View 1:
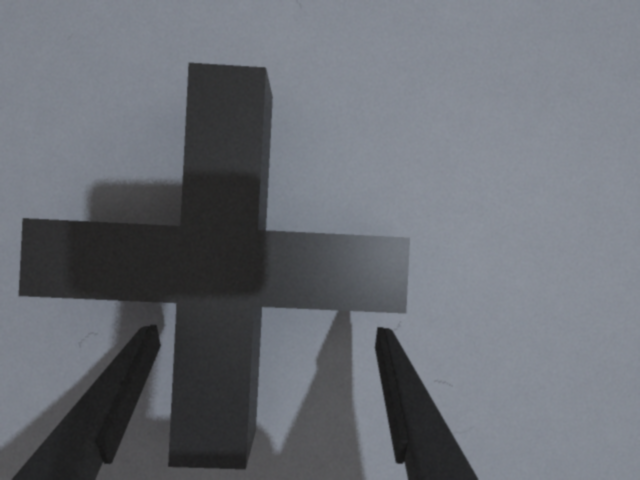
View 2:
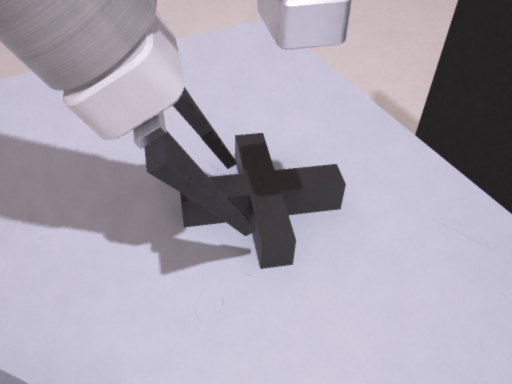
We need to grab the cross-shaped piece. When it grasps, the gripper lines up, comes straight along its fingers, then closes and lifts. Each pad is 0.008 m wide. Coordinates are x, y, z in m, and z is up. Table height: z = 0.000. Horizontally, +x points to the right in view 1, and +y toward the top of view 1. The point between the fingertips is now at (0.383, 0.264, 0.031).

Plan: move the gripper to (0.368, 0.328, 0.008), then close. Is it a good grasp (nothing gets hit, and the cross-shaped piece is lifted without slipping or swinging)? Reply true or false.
true
